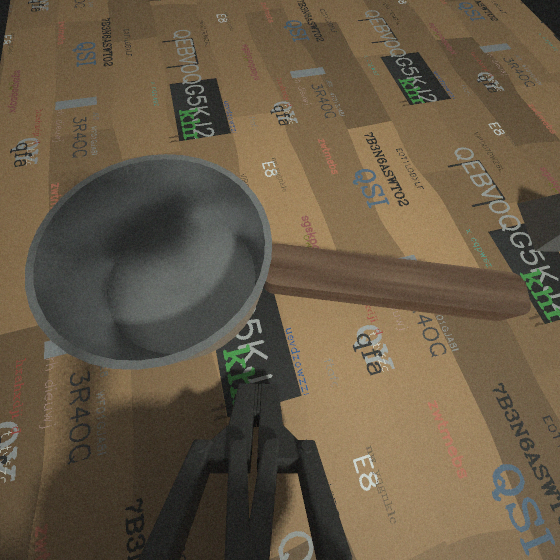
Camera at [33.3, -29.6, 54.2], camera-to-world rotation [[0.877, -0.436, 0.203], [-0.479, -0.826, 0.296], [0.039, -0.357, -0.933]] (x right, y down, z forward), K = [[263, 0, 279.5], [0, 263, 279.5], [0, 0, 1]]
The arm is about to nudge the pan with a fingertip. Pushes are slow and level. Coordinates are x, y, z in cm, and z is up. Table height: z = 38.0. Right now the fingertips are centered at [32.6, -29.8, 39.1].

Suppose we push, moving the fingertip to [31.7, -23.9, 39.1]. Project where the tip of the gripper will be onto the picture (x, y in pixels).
[198, 304]

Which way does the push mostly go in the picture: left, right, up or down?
up

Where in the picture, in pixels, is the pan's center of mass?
[193, 271]

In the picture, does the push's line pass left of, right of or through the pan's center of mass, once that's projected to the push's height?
Left of it

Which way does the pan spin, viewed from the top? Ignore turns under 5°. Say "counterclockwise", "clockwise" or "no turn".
clockwise

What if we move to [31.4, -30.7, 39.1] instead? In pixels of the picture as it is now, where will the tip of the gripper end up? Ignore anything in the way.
[246, 419]
